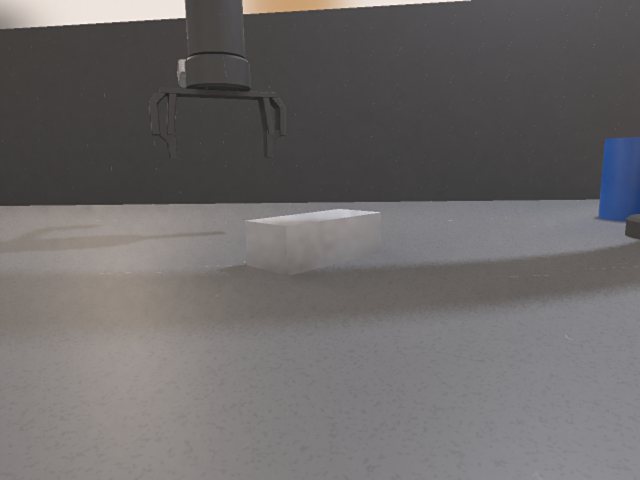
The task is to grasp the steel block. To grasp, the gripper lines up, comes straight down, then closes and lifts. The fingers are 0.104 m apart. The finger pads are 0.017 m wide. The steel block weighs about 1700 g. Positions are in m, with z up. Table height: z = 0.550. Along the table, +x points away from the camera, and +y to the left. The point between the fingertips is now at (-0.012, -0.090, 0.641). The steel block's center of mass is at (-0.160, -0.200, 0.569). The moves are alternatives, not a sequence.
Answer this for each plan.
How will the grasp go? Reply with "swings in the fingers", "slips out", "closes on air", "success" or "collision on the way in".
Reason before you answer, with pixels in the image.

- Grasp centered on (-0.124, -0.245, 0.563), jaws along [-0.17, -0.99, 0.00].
Open fingertips: (310, 236) and (420, 237)
Their height above the table: 0.013 m
Way in: clear.
The fingers overlap it by 0.025 m from their tips.
They meet a corner or a slope.
That's too steep for friction to hold.
Answer: slips out

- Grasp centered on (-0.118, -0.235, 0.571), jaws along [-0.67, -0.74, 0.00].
Open fingertips: (314, 223) and (400, 231)
Their height above the table: 0.021 m
Way in: clear.
The fingers overlap it by 0.016 m from their tips.
Width at the pads: 0.051 m
Once gripped, the pads press on it head-on.
Weight: about 1700 g
Center of mass: (317, 237), 0.054 m horizontally from the middle of where it's gripped
That's more twist than the pads can resist.
Answer: swings in the fingers
